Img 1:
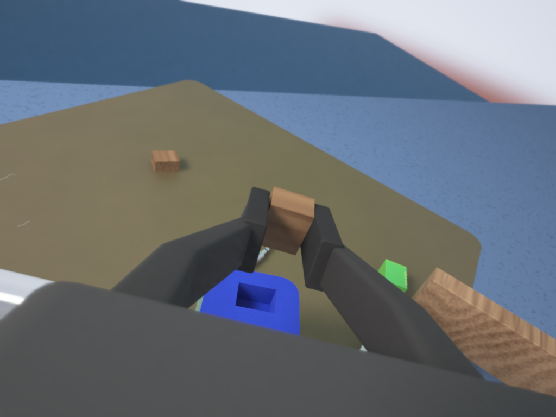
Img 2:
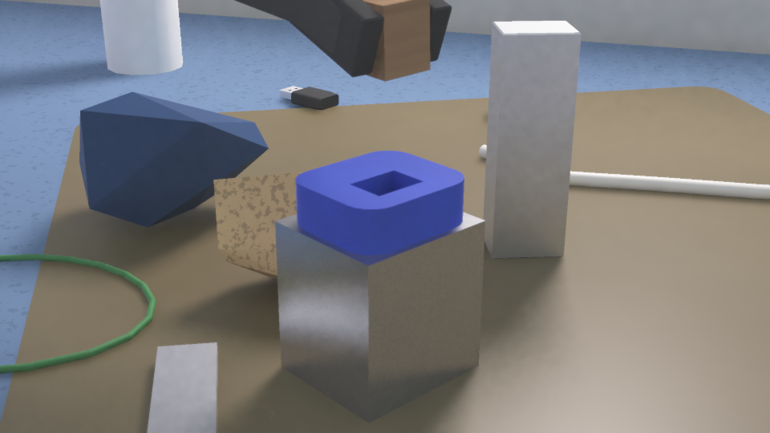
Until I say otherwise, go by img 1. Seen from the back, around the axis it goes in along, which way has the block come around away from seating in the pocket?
Clockwise

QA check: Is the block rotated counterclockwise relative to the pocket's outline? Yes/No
No

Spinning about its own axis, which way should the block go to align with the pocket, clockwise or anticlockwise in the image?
It should go anticlockwise.

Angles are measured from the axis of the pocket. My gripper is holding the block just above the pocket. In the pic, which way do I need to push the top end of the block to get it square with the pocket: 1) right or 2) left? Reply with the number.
2

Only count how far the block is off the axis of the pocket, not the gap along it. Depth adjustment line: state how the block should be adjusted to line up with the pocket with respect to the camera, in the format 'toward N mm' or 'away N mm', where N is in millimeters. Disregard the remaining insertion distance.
toward 3.4 mm

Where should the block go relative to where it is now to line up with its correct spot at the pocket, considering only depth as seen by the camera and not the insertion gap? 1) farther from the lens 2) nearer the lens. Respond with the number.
2
